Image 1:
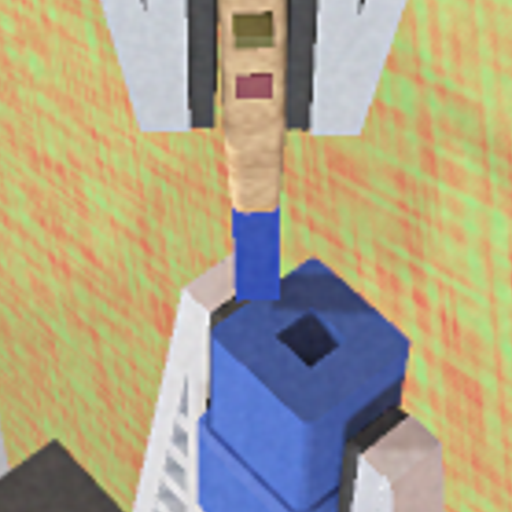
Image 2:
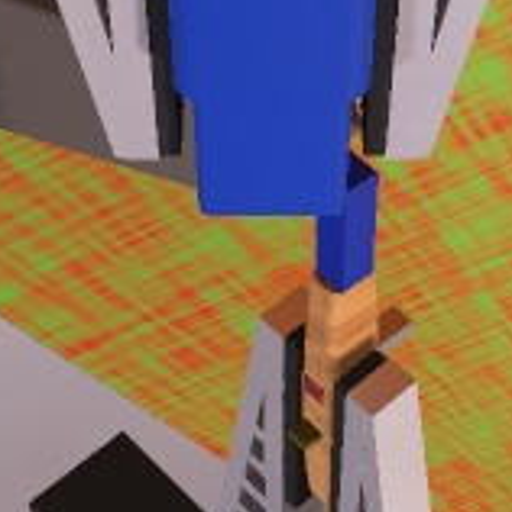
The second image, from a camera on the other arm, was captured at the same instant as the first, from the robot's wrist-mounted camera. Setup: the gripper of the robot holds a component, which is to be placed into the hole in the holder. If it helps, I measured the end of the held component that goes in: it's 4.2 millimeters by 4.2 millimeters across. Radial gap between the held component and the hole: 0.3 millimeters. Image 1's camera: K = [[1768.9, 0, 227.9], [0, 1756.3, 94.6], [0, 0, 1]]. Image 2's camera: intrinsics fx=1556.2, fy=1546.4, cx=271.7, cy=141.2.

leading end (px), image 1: (257, 282)
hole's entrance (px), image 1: (311, 337)
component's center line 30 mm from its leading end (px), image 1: (253, 75)
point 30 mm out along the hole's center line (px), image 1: (328, 129)
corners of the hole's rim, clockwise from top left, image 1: (274, 335), (312, 307), (347, 339), (310, 368)
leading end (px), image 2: (348, 170)
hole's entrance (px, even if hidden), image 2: (272, 160)
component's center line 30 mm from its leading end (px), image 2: (340, 354)
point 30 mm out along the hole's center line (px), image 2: (272, 337)
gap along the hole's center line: 0.0013 m
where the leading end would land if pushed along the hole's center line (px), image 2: (348, 161)
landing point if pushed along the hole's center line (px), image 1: (256, 290)

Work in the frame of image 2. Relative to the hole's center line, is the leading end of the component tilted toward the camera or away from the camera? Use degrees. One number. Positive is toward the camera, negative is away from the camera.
-2.3

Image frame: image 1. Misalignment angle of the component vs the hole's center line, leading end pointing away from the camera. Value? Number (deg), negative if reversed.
1.3
